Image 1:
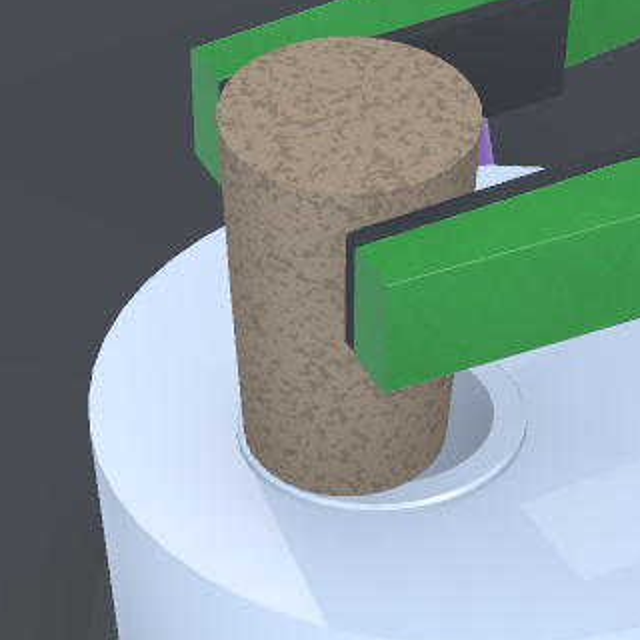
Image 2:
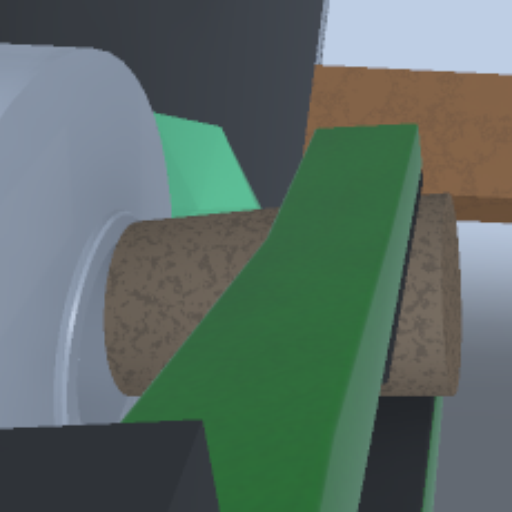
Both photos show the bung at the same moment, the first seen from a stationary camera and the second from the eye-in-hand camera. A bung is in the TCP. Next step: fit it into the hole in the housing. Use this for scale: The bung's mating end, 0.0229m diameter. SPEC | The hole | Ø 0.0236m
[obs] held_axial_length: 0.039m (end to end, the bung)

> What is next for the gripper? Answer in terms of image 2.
Tilt the bung's tail end 5 deg down in the image and 4 deg away from the camera, pivoting on its tip. Move the bung 4 mm down in the image and 3 mm towards the camera. Then guide it straight in.
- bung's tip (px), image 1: (345, 423)
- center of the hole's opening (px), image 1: (381, 413)
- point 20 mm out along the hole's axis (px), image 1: (375, 254)
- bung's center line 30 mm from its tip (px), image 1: (348, 193)
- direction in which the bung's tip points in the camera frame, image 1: [-0.01, 0.73, 0.68]
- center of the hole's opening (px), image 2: (113, 338)
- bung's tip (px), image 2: (136, 307)
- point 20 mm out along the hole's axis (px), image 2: (279, 346)
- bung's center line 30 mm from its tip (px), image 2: (376, 295)
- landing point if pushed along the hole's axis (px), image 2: (125, 306)
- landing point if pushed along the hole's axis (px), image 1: (345, 433)
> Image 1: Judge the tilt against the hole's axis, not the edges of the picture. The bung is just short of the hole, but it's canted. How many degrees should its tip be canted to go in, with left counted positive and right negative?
-3°
